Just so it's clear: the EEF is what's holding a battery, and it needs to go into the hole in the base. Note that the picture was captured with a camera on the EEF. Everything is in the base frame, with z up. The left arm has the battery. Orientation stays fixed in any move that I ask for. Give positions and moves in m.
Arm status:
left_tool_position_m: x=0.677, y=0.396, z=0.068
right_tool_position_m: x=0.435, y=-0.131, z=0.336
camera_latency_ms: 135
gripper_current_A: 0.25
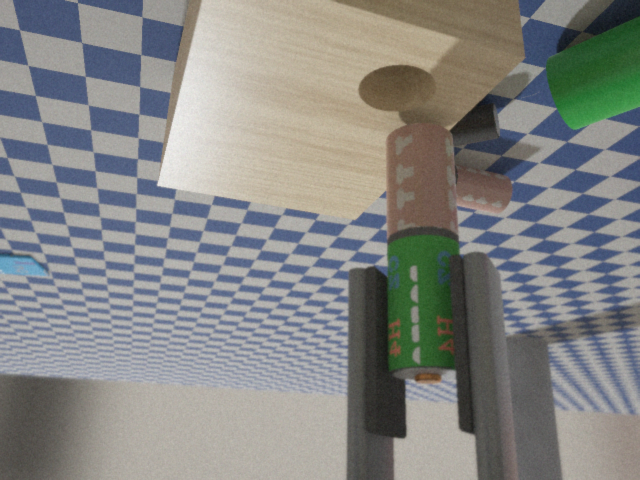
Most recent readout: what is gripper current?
0.25 A

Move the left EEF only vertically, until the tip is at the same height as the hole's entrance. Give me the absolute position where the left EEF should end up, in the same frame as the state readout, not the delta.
x=0.677, y=0.396, z=0.064
